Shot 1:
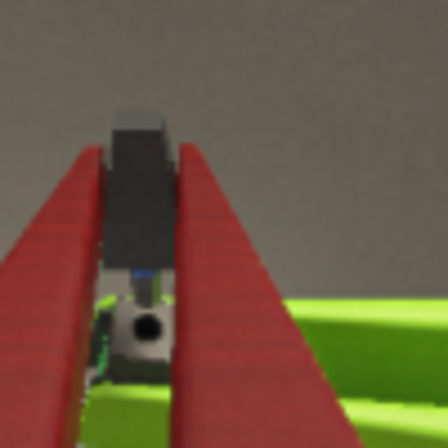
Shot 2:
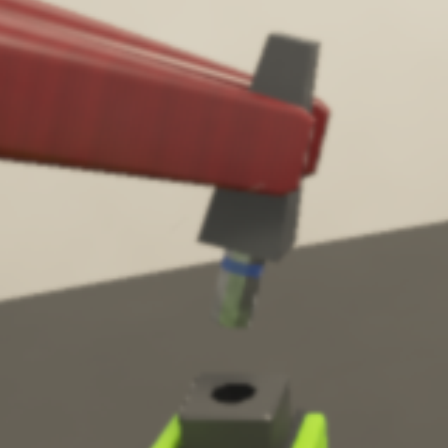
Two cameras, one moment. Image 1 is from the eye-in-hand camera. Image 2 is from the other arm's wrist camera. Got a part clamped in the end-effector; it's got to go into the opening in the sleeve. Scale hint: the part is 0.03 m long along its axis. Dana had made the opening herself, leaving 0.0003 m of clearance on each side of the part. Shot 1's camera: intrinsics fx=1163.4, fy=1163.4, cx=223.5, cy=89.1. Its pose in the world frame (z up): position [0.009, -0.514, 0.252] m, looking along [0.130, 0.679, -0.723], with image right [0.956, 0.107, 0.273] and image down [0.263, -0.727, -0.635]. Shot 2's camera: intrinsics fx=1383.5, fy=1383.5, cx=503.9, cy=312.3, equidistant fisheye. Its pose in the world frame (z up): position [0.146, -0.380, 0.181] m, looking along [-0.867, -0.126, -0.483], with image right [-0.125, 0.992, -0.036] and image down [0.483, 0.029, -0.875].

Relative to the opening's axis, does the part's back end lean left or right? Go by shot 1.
Left
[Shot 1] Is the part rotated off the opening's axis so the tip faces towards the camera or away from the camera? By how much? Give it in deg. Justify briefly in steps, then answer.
Tip at (147, 298)
20 mm back along its center line: (141, 183)
If it were straight, that would be at (170, 214)
The difference has a component of 27.5 px away from the camera
At about 6.2 px/mm, that's 27.5 / 6.2 = 4.4 mm
Its back end leans asin(4.4 / 20) = 13° that way, so its tip points towards the camera
=> Towards, 13°
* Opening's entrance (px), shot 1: (148, 328)
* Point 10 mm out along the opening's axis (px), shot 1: (158, 291)
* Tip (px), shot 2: (230, 322)
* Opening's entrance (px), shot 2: (233, 393)
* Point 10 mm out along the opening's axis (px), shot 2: (223, 305)
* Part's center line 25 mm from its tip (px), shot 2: (283, 85)
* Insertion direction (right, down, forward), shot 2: [0.02, 0.91, 0.41]
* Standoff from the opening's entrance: 7.6 mm
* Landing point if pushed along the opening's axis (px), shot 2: (237, 387)
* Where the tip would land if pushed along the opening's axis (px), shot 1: (139, 326)
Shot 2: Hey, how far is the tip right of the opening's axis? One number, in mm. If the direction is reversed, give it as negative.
+0.5
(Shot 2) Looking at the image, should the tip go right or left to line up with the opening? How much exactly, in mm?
Left, 0.5 mm
